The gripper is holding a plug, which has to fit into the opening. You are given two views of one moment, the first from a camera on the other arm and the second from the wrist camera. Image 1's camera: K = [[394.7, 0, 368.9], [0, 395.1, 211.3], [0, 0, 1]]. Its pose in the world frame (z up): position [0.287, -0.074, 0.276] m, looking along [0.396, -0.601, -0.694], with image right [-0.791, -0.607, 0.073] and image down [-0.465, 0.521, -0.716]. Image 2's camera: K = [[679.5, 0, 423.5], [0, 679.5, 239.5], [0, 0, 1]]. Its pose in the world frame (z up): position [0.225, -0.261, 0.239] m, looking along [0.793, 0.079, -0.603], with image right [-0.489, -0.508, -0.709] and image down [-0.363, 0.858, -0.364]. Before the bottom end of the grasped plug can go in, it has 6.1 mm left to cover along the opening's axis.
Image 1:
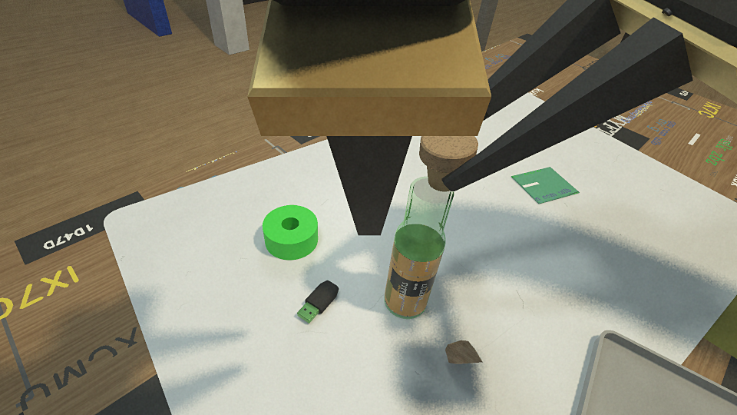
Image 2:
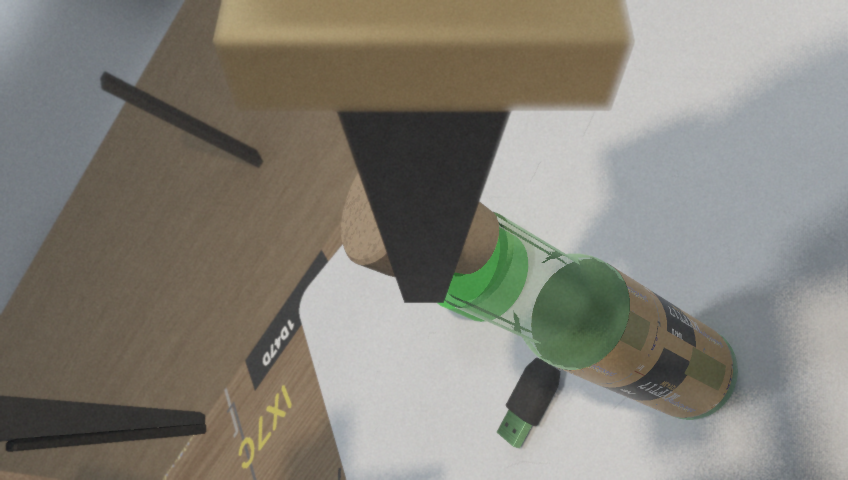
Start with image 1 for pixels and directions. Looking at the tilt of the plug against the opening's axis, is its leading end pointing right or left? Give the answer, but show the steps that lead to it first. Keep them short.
Leading end at (442, 181)
30 mm back along its center line: (449, 140)
If it were straight, that would be at (453, 140)
The difference has a component of 4.3 px left
At about 1.84 px/mm, that's 4.3 / 1.84 = 2.3 mm
Its back end leans asin(2.3 / 30) = 4° that way, so its leading end points right
Answer: Right
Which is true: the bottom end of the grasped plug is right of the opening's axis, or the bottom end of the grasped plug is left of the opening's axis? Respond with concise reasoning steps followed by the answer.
Leading end at (442, 181), opening at (431, 190)
Gap along the axis ≈ 6.1 mm
Pushed straight in, it lands at (440, 189)
Its miss has a component of 8.4 px right
Scale that way ≈ 1.65 px/mm
Offset = 8.4 / 1.65 = 5.1 mm
Answer: Right
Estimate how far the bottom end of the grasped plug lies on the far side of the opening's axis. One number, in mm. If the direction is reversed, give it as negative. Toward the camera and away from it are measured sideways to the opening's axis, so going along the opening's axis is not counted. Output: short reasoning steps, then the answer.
Image 1: leading end at (442, 181), opening at (431, 190)
Image 2: leading end at (474, 240), opening at (473, 258)
Let g be the gap along the axis, d the offset away from image 1's camera, and s the offset to the right in image 1
s ≈ 5.1 mm
In image 1 it looks 6.4 mm out along the axis: 0.77 g + 0.64 d - 0.01 s = 6.4
In image 2 it looks -4.1 mm across the axis (down is positive): -0.96 d - 0.28 s = -4.1
Solving: g = 6.1 mm, d = 2.8 mm
Answer: 2.8
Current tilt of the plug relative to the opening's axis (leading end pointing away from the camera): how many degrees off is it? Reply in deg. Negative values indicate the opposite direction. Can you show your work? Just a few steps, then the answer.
If it were straight, the plug would be seen about 52° from end-on
It's seen about 50° from end-on
Its back end leans 52 - 50 = 2° towards the camera, so its leading end points away from the camera
Answer: 2
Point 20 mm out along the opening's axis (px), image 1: (438, 164)
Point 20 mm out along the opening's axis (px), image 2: (419, 230)
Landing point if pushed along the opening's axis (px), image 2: (490, 249)
